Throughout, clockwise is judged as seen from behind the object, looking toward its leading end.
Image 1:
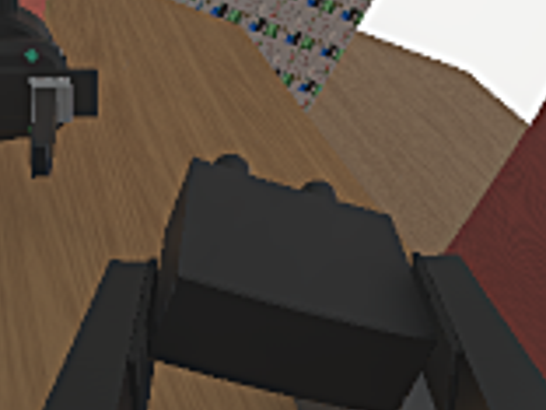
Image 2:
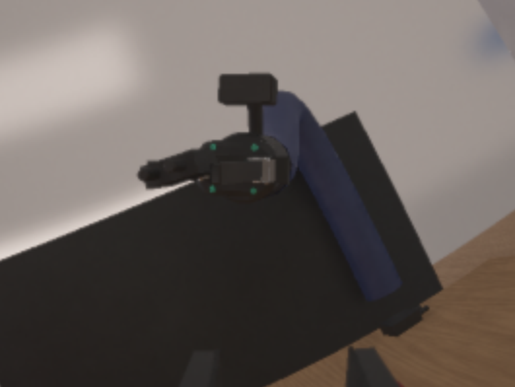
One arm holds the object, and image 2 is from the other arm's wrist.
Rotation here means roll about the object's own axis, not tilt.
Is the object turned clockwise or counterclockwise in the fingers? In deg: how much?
clockwise, 19°

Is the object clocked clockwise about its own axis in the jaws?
yes
